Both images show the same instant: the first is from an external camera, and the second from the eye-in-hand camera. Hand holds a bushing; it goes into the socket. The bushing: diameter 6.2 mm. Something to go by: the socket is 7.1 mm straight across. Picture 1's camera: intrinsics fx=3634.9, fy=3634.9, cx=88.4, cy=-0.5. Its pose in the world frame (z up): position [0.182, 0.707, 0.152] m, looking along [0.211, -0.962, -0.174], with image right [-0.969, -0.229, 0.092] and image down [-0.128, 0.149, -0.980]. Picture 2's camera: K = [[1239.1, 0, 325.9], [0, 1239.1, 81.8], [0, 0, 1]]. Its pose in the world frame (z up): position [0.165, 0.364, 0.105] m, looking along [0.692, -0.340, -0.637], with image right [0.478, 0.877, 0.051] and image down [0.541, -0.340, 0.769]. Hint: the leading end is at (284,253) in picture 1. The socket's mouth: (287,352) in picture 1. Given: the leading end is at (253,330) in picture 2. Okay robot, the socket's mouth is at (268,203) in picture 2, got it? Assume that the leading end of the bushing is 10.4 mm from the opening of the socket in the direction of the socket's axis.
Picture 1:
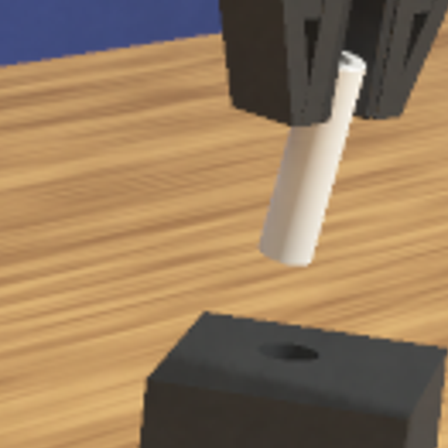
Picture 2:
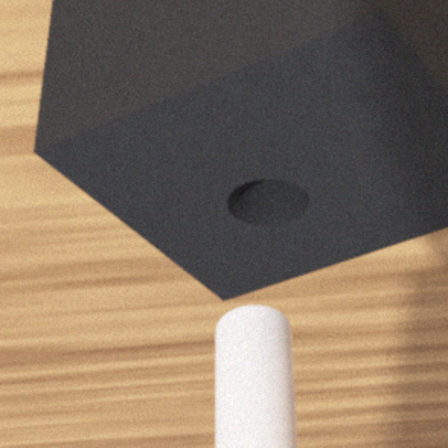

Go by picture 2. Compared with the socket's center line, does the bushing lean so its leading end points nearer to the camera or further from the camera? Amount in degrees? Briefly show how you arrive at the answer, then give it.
Leading end at (253,330)
10 mm back along its center line: (256,433)
If it were straight, that would be at (255,447)
The difference has a component of 11.3 px nearer to the camera
At about 5.47 px/mm, that's 11.3 / 5.47 = 2.1 mm
Its tail end leans asin(2.1 / 10) = 12° that way, so its leading end points further from the camera
=> further, 12°

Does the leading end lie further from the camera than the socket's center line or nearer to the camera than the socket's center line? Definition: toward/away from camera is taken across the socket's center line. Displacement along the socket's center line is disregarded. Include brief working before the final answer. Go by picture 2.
Picture 2: leading end at (253,330), socket at (268,203)
Picture 1: leading end at (284,253), socket at (287,352)
Let g be the gap along the axis, d the offset away from picture 2's camera, and s the offset to the right in picture 2
s ≈ -1.4 mm
In picture 2 it looks 10.3 mm out along the axis: 0.83 g + 0.56 d = 10.3
In picture 1 it looks -1.5 mm across the axis (right is positive): -0.78 d - 0.63 s = -1.5
Solving: g = 10.3 mm, d = 3.1 mm
=> further

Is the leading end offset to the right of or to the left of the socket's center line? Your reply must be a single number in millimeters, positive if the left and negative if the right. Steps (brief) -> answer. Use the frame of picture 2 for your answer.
Leading end at (253,330), socket at (268,203)
Gap along the axis ≈ 10.4 mm
Pushed straight in, it lands at (252,223)
Its miss has a component of 16.7 px to the left
Scale that way ≈ 11.6 px/mm
Offset = 16.7 / 11.6 = 1.4 mm
=> +1.4

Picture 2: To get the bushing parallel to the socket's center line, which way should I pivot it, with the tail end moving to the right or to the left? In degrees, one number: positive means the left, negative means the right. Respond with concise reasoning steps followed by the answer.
Leading end at (253,330)
10 mm back along its center line: (256,433)
If it were straight, that would be at (255,447)
The difference has a component of 1.3 px to the right
At about 13.15 px/mm, that's 1.3 / 13.15 = 0.1 mm
Its tail end leans asin(0.1 / 10) = 1° that way, so its leading end points to the left
=> +1
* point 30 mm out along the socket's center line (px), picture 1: (315,88)
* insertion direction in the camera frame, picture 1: [-0.09, 0.98, 0.17]
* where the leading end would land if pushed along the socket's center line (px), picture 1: (275,343)
